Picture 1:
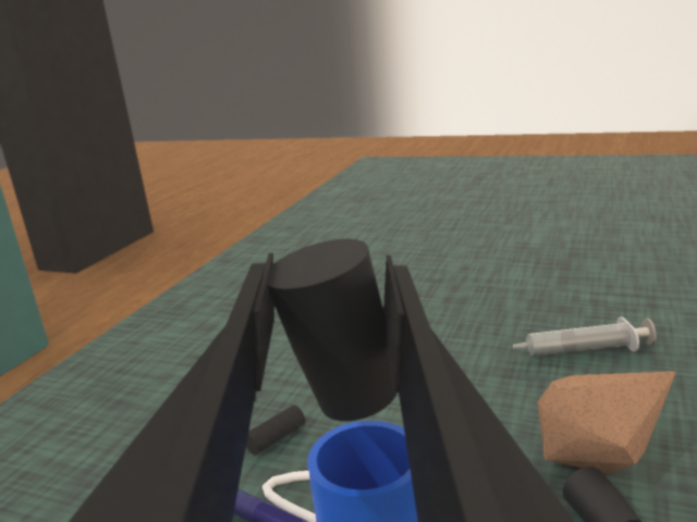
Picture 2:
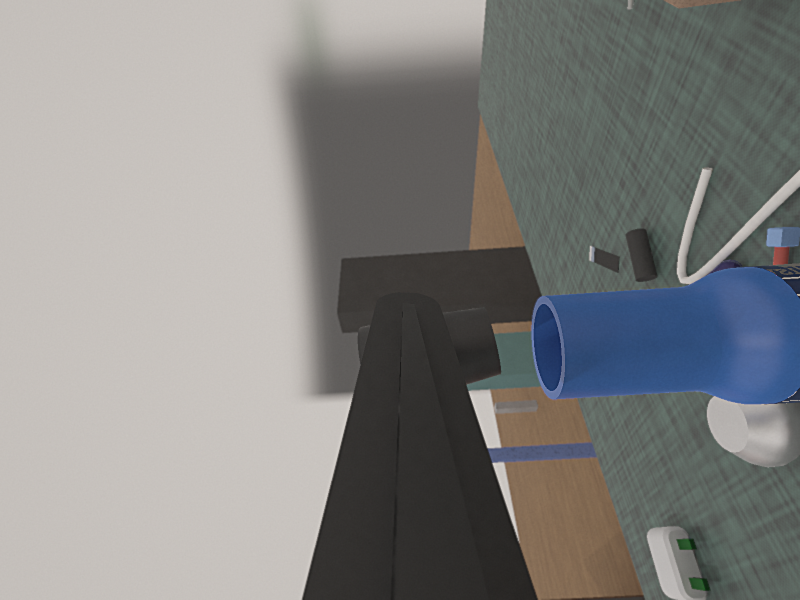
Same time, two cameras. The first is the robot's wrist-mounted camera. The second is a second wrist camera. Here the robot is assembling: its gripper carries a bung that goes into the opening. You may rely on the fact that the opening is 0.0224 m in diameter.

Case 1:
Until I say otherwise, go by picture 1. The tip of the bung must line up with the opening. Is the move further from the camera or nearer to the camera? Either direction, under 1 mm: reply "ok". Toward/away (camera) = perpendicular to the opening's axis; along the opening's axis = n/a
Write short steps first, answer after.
Picture 1: tip at x=359, y=395, opening at x=365, y=455
Picture 2: tip at x=492, y=340, opening at x=546, y=347
Let g be the gap along the axis, d the offset away from picture 1's camera, and s the offset to the right in picture 1
s ≈ 0.1 mm
In picture 1 it looks 13.3 mm out along the axis: 0.78 g + 0.62 d = 13.3
In picture 2 it looks -2.7 mm across the axis (down is positive): -0.52 d - 0.85 s = -2.7
Solving: g = 13.1 mm, d = 5.0 mm
Final answer: Nearer
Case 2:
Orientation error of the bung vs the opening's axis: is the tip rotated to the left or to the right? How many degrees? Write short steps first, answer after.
Tip at x=359, y=395
30 mm back along its center line: x=321, y=280
If it were straight, that would be at x=346, y=275
The difference has a component of 25.1 px to the left
At about 4.72 px/mm, that's 25.1 / 4.72 = 5.3 mm
Its rear end leans asin(5.3 / 30) = 10° that way, so its tip points to the right
Final answer: 10° right
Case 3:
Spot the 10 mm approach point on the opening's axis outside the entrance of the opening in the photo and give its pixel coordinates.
x=361, y=419
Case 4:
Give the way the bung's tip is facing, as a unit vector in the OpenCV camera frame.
[0.27, 0.89, 0.37]
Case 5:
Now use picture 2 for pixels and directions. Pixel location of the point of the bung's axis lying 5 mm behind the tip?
x=473, y=344
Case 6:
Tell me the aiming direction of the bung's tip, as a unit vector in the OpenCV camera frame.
[0.97, -0.23, -0.09]
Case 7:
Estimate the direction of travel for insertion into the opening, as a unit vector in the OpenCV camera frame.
[1.00, -0.06, -0.03]
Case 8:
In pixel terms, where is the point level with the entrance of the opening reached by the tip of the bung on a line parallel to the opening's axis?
x=540, y=337
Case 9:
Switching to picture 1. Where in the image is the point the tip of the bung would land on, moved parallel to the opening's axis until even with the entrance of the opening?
x=364, y=441
